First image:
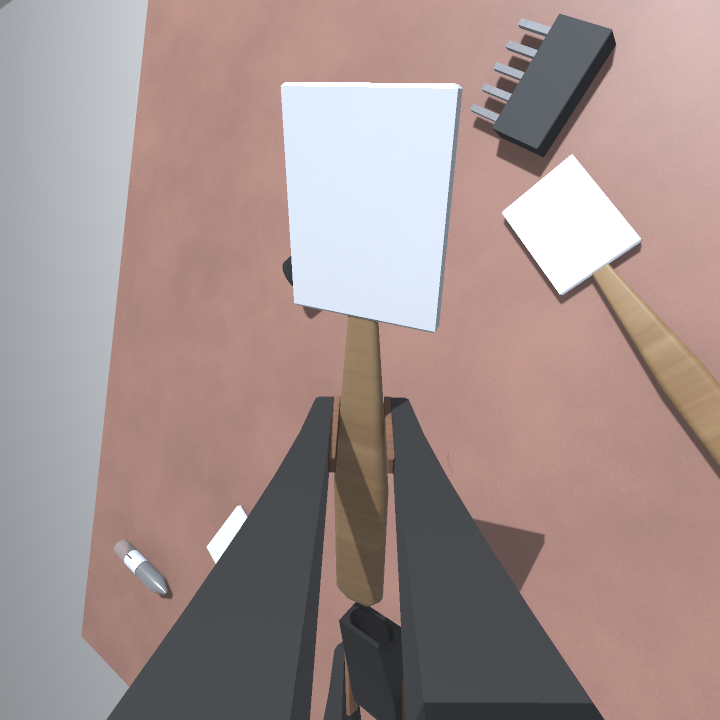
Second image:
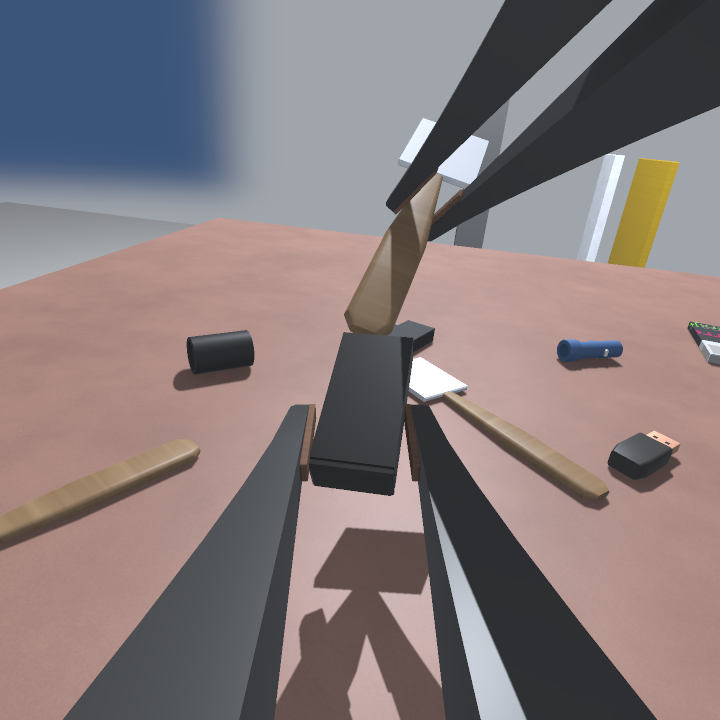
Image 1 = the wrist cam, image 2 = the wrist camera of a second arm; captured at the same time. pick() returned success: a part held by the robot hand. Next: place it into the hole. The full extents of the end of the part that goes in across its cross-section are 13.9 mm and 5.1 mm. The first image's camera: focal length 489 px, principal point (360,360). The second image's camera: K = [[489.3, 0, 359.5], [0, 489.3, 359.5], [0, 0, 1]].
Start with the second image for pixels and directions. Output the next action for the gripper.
Swing the part's rear end 8 deg left, pivoting on its leading end. Turn it 15 deg clockwise, as seen from its rear end. Shift the part 4.7 mm right and 2.4 mm toward the camera. Then push it straight in.
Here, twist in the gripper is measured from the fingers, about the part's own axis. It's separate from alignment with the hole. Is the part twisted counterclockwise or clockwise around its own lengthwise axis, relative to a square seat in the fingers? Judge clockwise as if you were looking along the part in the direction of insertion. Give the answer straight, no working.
clockwise
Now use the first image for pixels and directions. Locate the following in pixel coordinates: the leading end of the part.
(359,597)
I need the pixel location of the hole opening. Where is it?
(372,625)
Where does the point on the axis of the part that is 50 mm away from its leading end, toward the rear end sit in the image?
(361,463)
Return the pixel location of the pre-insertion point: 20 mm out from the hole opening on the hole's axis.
(364,574)
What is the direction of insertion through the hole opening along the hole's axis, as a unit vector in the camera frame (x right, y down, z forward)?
[0.11, 0.90, 0.42]
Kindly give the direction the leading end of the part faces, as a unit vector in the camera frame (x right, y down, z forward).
[-0.01, 0.87, 0.50]
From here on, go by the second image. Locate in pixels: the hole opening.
(378,346)
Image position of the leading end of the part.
(363,332)
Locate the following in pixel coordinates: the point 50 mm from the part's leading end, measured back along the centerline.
(410,230)
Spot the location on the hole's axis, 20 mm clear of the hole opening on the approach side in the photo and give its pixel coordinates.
(389,295)
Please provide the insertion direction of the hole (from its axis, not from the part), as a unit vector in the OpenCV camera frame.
[-0.17, 0.74, -0.65]
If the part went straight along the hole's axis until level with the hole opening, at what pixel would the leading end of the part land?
(359,349)
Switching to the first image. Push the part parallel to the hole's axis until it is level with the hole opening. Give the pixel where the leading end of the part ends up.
(361,612)
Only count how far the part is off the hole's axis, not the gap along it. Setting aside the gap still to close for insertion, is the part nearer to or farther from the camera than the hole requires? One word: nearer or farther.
farther
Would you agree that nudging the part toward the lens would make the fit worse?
No
